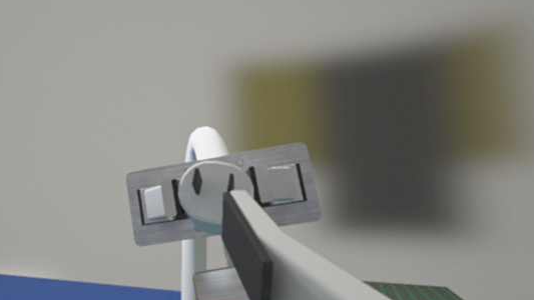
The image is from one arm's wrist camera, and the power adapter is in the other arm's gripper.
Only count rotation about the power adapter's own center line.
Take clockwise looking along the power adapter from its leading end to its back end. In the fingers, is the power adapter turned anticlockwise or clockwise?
clockwise

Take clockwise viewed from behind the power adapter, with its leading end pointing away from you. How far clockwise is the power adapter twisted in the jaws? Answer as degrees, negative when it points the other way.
-19

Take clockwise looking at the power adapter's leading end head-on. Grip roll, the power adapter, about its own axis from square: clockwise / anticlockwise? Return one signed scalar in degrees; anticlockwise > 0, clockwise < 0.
-19

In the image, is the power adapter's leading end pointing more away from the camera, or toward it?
toward

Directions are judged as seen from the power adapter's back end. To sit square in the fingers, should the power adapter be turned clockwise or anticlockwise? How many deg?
clockwise, 19°
